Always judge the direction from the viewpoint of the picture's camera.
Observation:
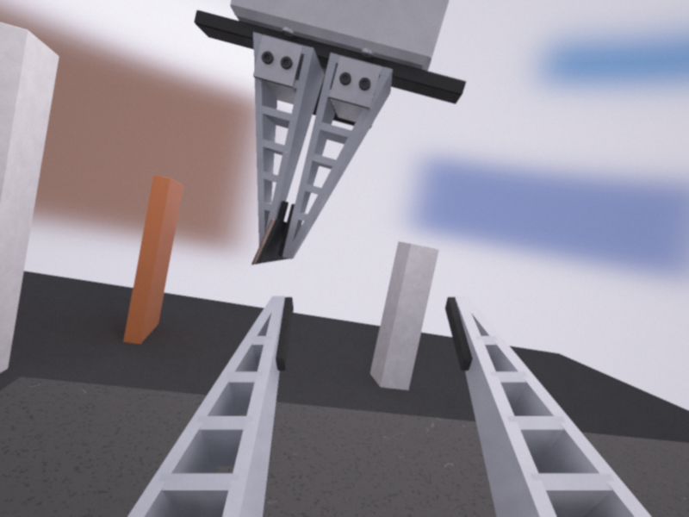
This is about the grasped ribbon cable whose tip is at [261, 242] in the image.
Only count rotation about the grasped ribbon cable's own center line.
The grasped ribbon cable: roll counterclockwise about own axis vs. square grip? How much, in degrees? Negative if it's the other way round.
-9
